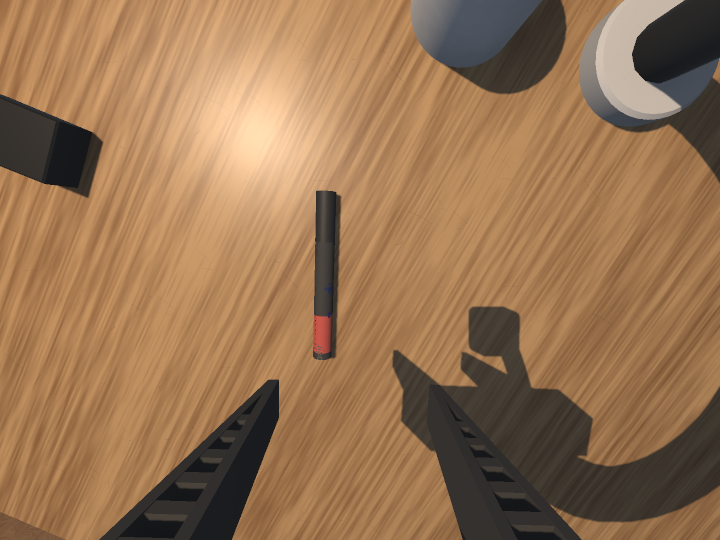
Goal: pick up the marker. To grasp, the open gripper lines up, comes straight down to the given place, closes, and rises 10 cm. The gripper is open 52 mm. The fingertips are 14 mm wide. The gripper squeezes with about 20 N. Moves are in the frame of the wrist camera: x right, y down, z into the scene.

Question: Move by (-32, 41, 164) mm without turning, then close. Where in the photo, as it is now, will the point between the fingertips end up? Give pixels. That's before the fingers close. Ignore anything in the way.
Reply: (321, 366)

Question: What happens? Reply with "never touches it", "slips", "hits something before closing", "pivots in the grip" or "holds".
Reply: never touches it
